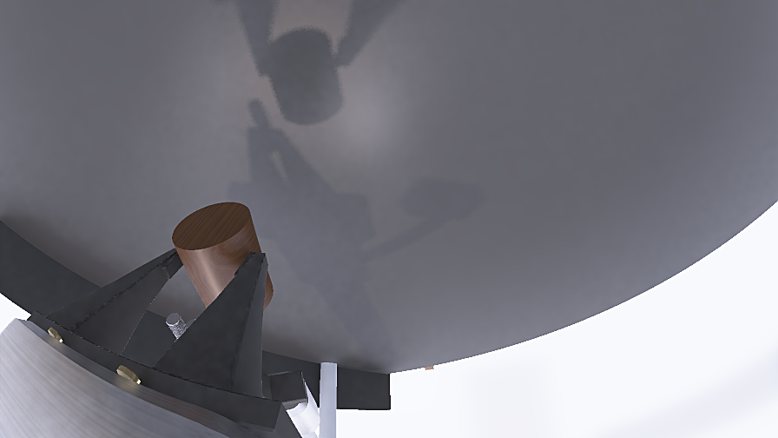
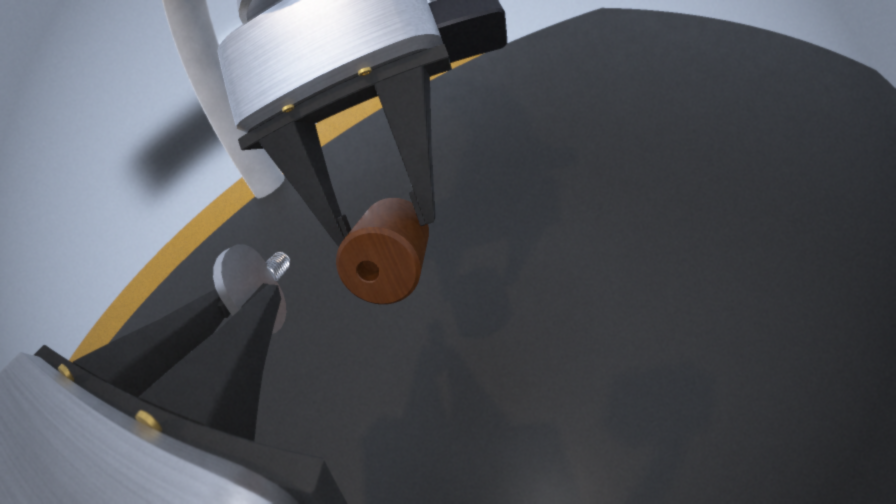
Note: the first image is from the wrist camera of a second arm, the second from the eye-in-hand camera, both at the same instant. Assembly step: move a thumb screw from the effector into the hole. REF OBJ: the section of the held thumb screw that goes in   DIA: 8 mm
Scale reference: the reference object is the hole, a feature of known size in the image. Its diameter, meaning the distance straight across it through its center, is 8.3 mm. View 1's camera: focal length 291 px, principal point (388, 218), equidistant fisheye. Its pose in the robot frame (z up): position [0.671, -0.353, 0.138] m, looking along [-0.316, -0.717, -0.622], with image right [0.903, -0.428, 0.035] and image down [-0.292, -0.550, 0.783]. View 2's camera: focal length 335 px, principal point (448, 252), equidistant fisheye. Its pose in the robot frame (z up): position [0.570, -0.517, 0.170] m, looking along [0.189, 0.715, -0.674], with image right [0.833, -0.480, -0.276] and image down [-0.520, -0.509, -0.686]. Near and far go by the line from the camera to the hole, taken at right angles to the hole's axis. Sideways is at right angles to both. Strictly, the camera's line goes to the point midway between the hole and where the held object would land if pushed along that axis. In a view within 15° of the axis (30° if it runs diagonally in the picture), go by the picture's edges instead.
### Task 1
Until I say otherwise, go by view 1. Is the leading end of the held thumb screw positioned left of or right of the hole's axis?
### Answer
Left
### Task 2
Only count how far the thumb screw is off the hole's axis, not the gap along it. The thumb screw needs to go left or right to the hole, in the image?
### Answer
Right
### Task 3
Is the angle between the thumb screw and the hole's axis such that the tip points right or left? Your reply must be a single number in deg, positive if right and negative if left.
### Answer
1.9
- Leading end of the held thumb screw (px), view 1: (172, 318)
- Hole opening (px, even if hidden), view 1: (233, 297)
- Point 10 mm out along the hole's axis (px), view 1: (241, 312)
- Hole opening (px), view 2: (367, 271)
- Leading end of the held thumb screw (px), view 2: (282, 260)
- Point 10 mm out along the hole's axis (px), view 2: (360, 285)
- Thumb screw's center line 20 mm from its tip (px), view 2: (254, 287)
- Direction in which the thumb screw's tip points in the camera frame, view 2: [0.07, -0.42, 0.91]
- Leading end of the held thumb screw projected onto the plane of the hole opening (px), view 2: (285, 257)
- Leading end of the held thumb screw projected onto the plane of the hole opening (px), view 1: (170, 314)
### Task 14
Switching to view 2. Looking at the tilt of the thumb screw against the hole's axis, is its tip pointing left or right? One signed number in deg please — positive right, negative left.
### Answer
1.7
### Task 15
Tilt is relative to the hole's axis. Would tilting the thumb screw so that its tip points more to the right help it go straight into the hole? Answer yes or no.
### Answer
no
